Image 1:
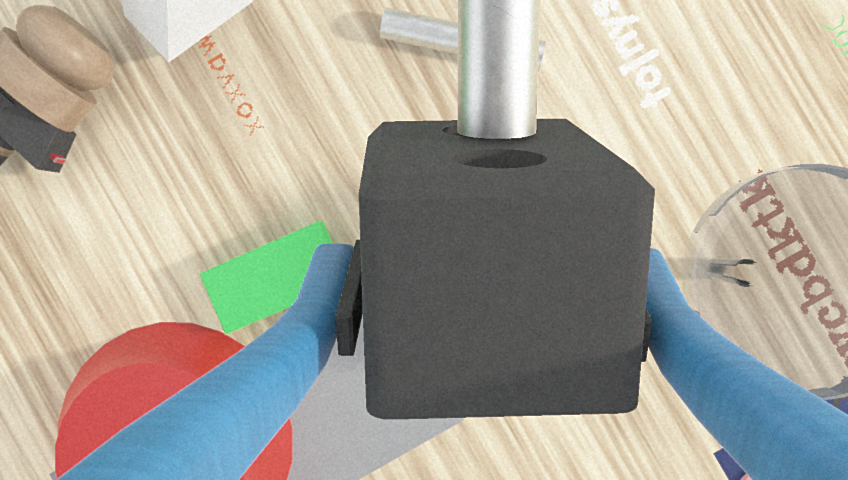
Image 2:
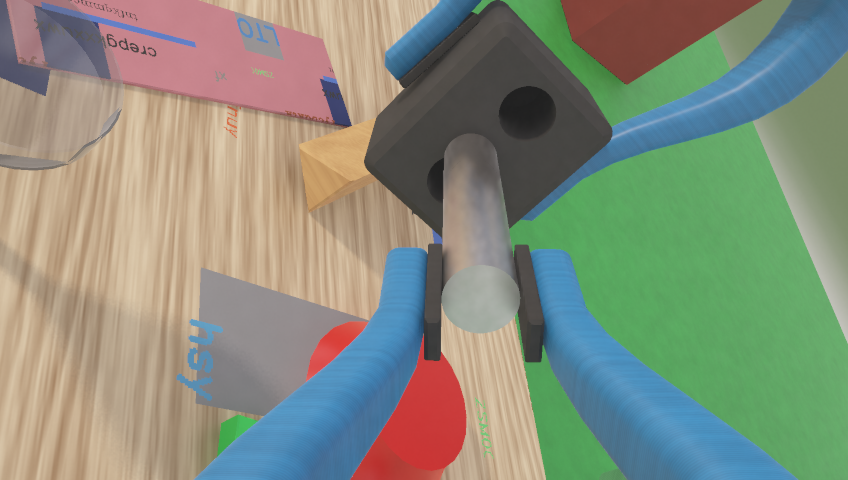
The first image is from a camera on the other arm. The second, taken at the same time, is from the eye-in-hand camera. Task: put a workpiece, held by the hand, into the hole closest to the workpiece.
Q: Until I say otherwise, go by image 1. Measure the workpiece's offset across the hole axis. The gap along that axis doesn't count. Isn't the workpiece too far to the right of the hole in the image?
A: Yes

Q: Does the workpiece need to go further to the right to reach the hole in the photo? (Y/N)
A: N

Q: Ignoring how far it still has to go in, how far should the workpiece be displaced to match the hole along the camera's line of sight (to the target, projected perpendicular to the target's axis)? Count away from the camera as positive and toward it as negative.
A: +6.1 mm

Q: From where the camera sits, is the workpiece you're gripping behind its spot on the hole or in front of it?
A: In front

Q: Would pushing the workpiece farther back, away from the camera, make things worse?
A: No
